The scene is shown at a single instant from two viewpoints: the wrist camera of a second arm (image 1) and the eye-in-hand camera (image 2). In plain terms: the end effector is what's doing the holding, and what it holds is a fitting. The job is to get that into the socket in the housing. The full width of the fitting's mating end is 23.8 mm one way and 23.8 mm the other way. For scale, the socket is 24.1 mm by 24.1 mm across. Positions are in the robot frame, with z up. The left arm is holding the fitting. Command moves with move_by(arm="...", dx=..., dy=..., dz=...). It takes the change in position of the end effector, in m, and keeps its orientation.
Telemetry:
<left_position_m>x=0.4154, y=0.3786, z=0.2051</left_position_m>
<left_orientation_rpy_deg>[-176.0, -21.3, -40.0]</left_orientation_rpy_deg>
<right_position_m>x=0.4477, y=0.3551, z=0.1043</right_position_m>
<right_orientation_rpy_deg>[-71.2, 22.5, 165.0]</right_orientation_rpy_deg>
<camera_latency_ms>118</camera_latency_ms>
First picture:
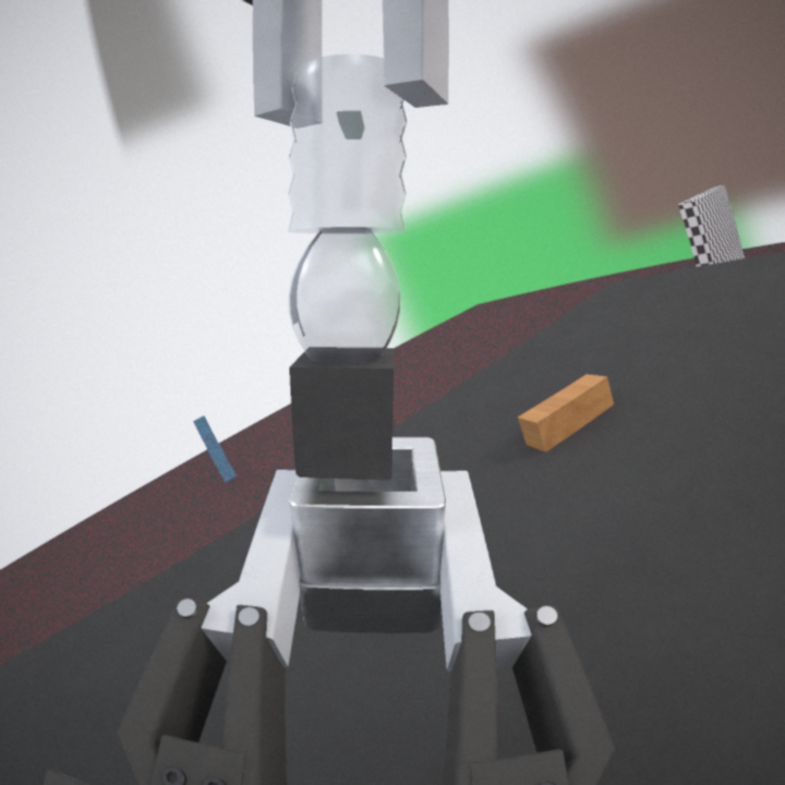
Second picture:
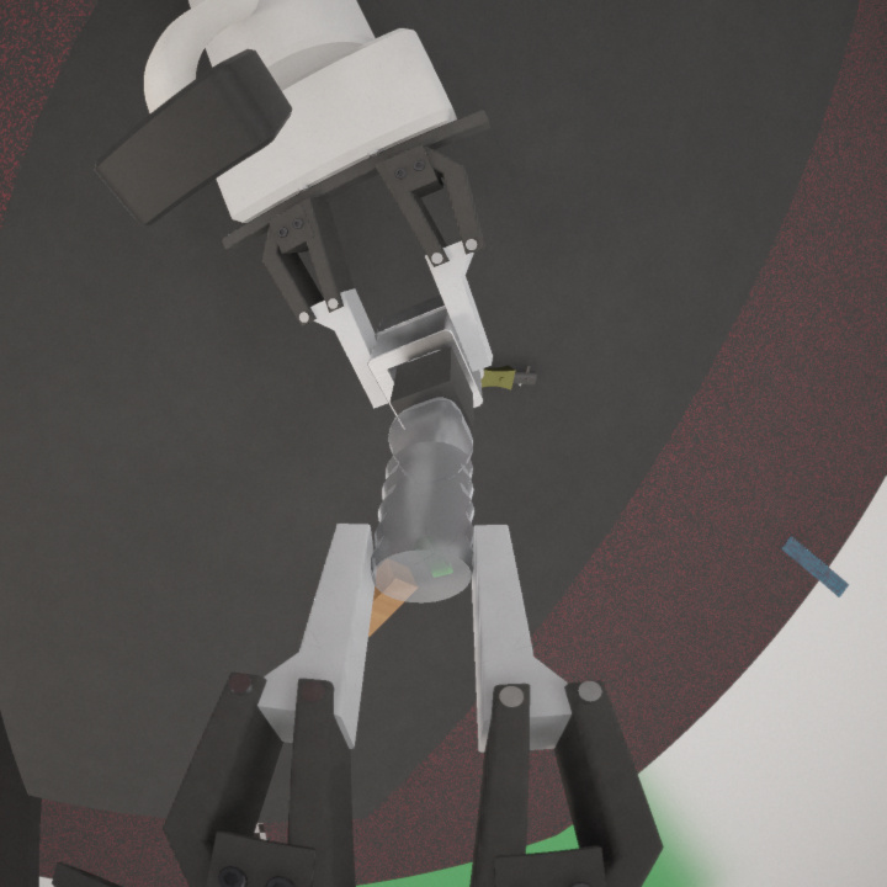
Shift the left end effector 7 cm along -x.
move_by(arm="left", dx=-0.0700, dy=0.0000, dz=0.0000)
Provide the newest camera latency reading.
118 ms
